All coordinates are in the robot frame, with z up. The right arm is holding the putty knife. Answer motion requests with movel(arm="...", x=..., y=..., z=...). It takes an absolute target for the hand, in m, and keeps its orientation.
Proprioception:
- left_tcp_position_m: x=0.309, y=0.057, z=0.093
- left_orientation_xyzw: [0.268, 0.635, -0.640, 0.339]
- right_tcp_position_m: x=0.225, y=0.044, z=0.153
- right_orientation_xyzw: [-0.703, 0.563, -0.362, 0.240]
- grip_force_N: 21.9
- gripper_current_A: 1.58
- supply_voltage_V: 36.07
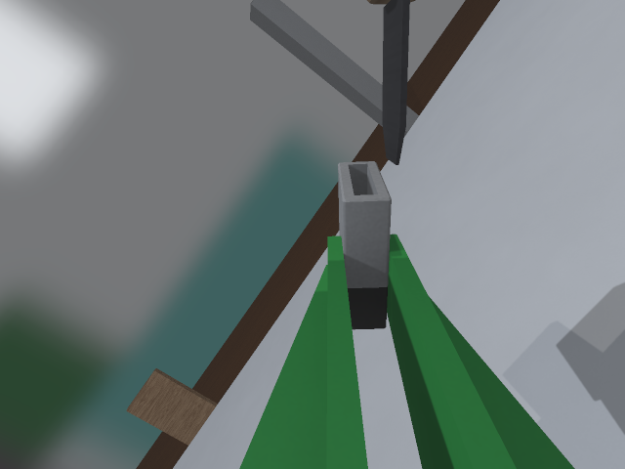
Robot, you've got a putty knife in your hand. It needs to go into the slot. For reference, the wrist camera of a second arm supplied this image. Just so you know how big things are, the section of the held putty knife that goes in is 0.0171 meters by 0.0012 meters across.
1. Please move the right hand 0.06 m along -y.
movel(arm="right", x=0.225, y=-0.016, z=0.153)

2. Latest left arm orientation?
[0.268, 0.635, -0.640, 0.339]
